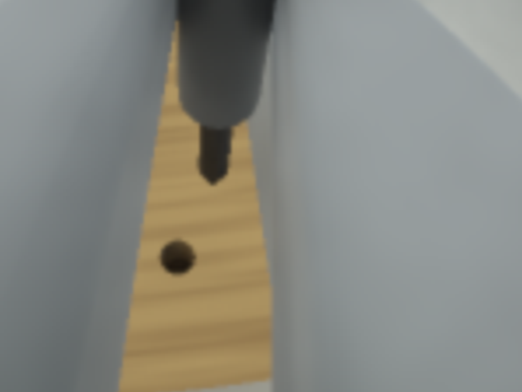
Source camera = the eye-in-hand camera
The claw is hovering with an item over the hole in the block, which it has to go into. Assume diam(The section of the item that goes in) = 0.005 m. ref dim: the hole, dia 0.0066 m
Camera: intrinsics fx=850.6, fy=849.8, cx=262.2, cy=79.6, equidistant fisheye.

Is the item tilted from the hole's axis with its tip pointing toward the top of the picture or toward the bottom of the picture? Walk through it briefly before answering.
Tip at (212, 183)
50 mm back along its center line: (223, 34)
If it were straight, that would be at (221, 87)
The difference has a component of 54.6 px toward the top of the picture
At about 7.72 px/mm, that's 54.6 / 7.72 = 7.1 mm
Its top leans asin(7.1 / 50) = 8° that way, so its tip points toward the bottom of the picture
Answer: down
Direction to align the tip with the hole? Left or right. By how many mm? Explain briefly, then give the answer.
Tip at (212, 183), hole at (177, 257)
Gap along the axis ≈ 11.9 mm
Pushed straight in, it lands at (211, 198)
Its miss has a component of 32.2 px right
Scale that way ≈ 5.36 px/mm
Offset = 32.2 / 5.36 = 6.0 mm
Answer: left, 6.0 mm
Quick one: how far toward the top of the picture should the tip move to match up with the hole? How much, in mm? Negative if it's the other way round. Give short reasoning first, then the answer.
Tip at (212, 183), hole at (177, 257)
Gap along the axis ≈ 11.9 mm
Pushed straight in, it lands at (211, 198)
Its miss has a component of 60.1 px toward the top of the picture
Scale that way ≈ 5.25 px/mm
Offset = 60.1 / 5.25 = 11.4 mm
Answer: -11.4
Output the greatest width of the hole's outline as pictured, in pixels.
36 px
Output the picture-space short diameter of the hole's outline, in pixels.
35 px
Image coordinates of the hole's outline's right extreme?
(195, 258)
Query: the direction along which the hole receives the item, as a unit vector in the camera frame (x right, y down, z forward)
[-0.08, 0.35, 0.94]
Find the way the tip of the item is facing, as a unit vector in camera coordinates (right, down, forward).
[-0.08, 0.47, 0.88]
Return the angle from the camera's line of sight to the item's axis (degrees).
21°
